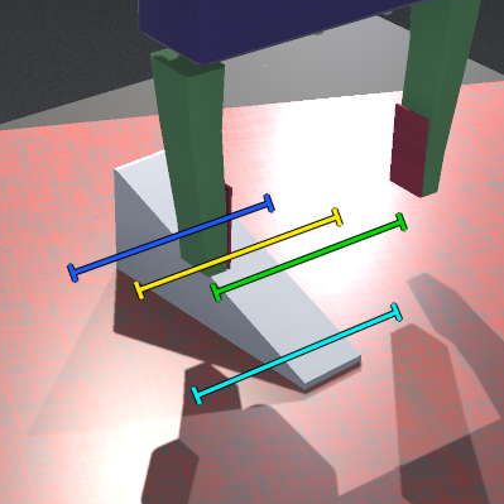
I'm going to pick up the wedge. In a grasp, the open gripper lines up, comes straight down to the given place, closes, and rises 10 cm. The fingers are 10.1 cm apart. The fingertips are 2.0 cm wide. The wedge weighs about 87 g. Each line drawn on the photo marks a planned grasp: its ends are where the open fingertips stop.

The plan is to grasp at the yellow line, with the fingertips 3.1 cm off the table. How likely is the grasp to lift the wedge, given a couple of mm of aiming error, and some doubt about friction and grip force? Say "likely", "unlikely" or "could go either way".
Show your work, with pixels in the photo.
Open fingertips: [138, 290] and [337, 216]
Way in: clear.
Between the pads: nothing. They close 0.2 cm short of it.
Answer: unlikely
